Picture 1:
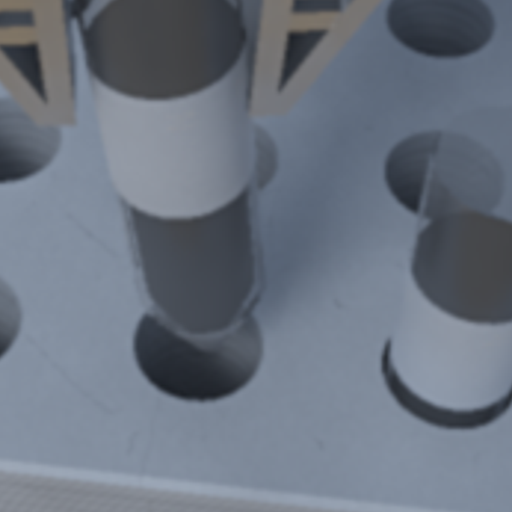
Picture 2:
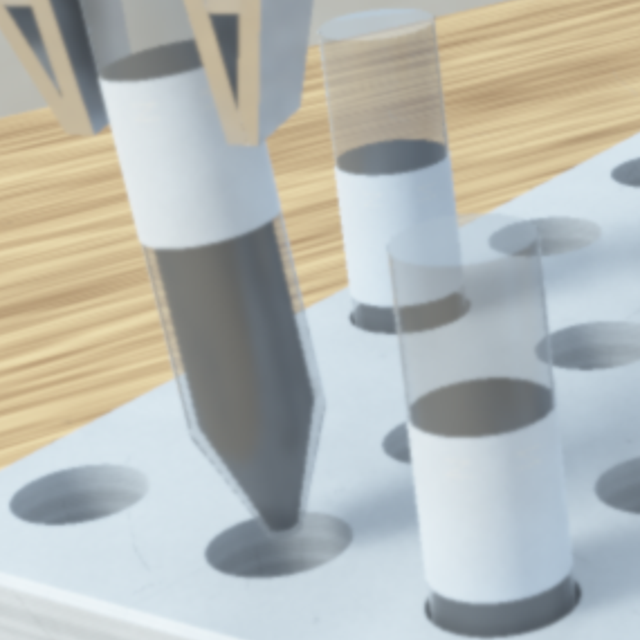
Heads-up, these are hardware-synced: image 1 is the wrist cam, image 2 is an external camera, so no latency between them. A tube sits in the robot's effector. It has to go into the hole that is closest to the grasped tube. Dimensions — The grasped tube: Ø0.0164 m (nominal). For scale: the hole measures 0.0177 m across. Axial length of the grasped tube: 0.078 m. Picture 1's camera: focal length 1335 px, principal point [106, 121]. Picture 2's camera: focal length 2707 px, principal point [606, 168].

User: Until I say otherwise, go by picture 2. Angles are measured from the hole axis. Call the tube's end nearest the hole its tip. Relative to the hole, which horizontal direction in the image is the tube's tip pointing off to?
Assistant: Right
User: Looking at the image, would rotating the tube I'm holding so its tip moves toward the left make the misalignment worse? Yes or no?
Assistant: No
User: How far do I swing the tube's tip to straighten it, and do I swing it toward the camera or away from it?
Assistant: 2°, away from the camera
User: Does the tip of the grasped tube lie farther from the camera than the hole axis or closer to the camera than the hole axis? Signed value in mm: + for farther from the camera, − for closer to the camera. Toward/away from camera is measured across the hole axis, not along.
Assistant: -1.2
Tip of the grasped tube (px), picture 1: [209, 338]
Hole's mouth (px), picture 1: [198, 344]
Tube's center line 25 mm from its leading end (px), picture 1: [193, 231]
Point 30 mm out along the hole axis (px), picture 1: [200, 208]
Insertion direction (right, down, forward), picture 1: [0.04, 0.66, 0.75]
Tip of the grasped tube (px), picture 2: [285, 531]
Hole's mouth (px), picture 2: [279, 544]
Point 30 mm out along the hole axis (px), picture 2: [246, 309]
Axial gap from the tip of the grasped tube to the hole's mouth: 2.1 mm
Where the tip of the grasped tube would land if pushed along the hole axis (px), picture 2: [287, 547]
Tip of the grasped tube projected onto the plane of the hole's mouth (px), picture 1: [209, 346]
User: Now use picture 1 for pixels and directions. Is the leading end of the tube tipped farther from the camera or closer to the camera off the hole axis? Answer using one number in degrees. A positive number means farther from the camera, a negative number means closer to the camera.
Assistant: 2
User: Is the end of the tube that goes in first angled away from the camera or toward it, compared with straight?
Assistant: away
